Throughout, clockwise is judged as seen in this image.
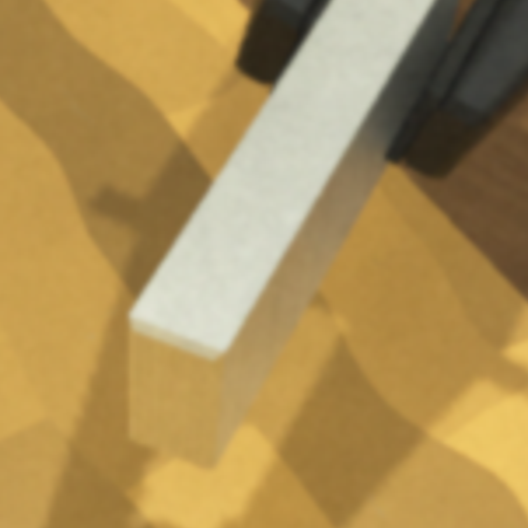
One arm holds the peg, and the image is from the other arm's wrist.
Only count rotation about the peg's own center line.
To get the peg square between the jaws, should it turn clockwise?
yes
